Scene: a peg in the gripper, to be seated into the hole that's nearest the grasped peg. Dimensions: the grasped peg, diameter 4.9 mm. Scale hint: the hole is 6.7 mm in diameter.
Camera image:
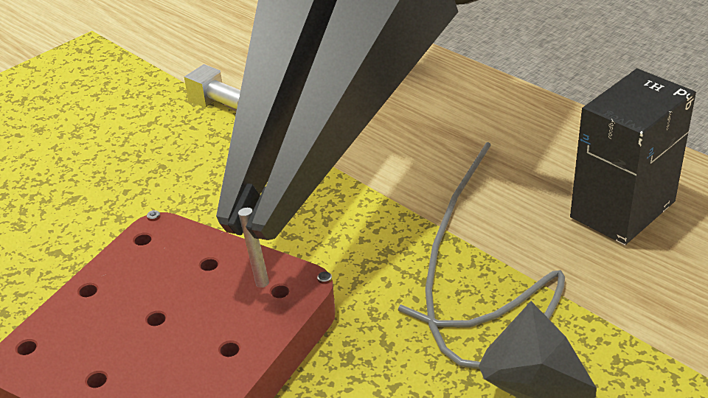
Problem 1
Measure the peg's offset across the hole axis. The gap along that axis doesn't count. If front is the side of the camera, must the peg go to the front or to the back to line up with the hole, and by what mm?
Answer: To the back, 2 mm.
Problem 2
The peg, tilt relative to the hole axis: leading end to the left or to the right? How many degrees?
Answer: 4.3° right
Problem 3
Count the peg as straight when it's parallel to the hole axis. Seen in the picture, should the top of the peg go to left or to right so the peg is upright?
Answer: right
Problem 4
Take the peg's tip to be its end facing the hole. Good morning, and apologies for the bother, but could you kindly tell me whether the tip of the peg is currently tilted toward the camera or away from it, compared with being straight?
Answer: Toward
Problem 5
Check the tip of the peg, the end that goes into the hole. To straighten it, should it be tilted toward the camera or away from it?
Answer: Away from it
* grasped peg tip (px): (262, 283)
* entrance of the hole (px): (280, 290)
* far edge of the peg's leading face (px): (262, 279)
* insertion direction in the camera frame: [0.05, 0.78, 0.63]
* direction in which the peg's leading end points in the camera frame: [0.14, 0.83, 0.55]
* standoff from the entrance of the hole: 7 mm
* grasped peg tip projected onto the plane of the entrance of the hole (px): (264, 296)
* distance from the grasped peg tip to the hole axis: 6 mm
